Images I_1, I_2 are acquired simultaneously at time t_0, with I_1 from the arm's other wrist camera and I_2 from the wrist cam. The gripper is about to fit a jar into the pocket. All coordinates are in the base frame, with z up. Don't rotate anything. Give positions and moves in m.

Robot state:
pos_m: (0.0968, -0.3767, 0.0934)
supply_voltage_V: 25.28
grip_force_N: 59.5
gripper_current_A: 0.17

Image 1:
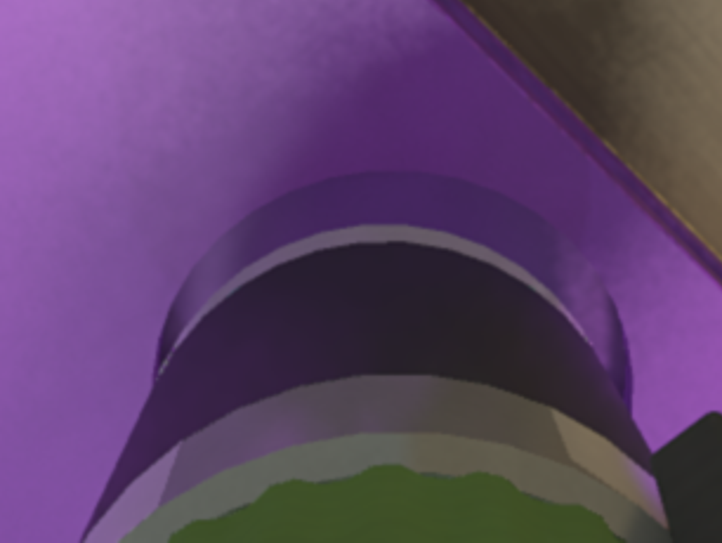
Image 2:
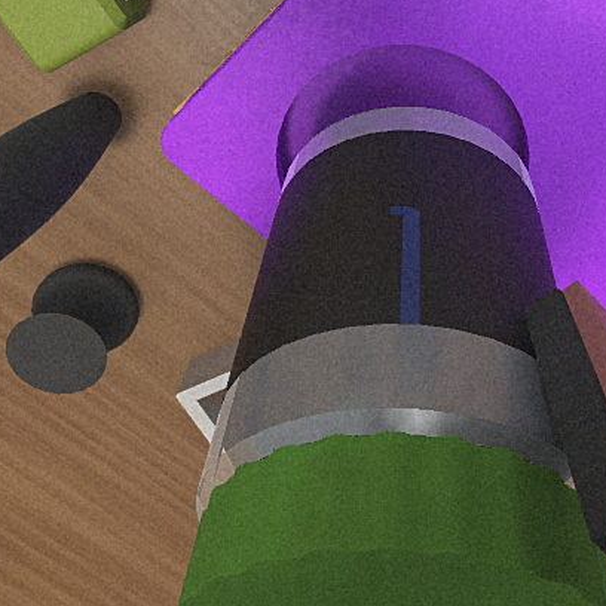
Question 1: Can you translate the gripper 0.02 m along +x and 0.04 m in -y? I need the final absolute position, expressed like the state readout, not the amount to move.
(0.1168, -0.4167, 0.0934)
